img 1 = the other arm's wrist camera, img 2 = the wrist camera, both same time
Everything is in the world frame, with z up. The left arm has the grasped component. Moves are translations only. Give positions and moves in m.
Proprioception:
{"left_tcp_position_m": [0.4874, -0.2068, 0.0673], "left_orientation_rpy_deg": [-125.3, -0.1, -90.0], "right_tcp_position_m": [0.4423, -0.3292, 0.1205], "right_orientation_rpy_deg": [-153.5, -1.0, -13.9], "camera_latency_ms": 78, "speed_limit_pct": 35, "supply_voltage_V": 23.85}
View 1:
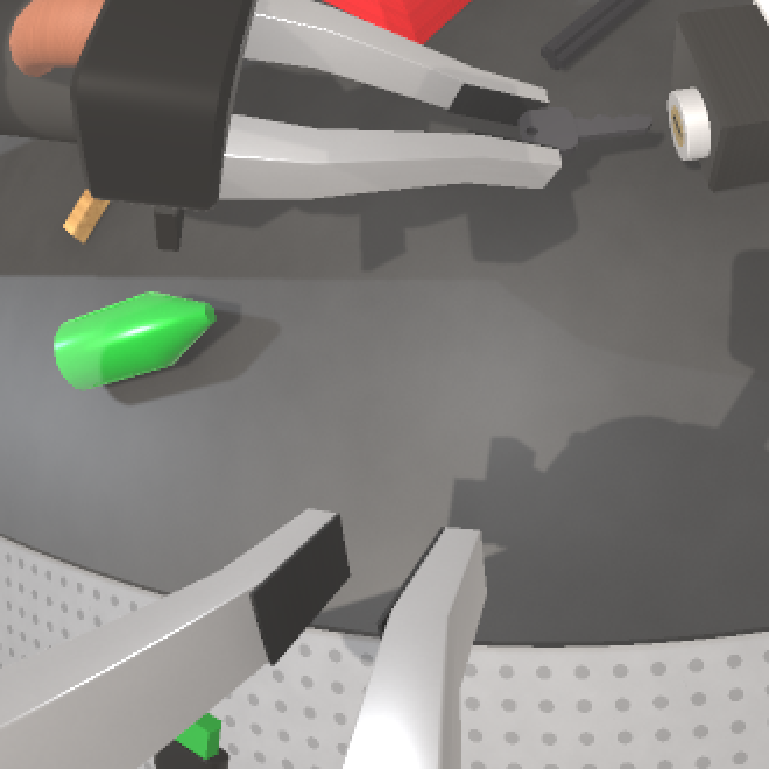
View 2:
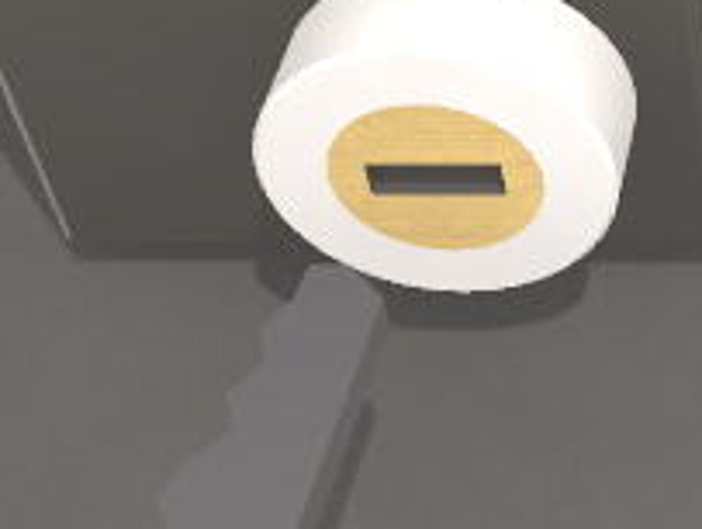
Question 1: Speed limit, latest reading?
35%
